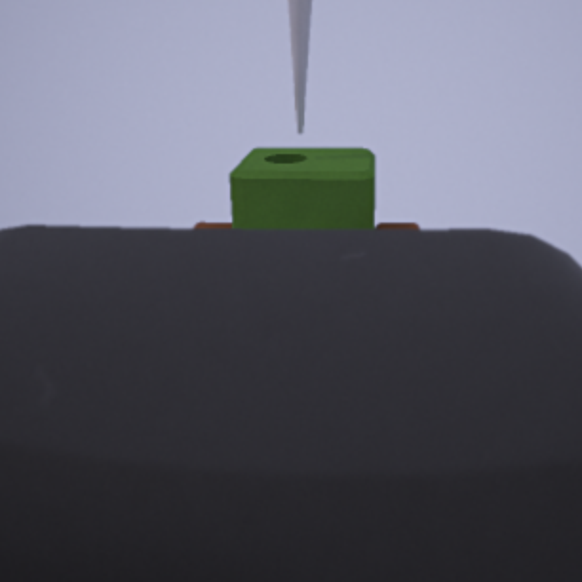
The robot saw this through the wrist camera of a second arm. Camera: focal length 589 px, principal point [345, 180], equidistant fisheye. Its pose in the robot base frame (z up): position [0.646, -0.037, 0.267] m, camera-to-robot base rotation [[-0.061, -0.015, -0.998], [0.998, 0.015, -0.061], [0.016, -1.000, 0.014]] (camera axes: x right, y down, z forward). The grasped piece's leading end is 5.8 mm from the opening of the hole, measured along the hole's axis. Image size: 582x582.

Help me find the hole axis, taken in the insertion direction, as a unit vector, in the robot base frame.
[-0.28, 0.00, -0.96]

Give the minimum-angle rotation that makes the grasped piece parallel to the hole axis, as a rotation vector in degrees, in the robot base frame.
[1, -1, 0]

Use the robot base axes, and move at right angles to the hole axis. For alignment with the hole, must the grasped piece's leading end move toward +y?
no

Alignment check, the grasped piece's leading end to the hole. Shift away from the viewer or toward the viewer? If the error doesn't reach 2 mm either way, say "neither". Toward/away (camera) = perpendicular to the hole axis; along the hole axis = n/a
neither

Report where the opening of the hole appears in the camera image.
[286, 158]

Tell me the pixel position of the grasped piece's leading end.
[300, 133]

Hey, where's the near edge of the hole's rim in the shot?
[285, 163]

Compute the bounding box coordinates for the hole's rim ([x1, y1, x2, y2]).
[264, 153, 307, 163]

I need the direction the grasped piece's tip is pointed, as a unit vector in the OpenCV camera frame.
[-0.01, 0.96, 0.28]

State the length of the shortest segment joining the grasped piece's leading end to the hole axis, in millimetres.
3 mm
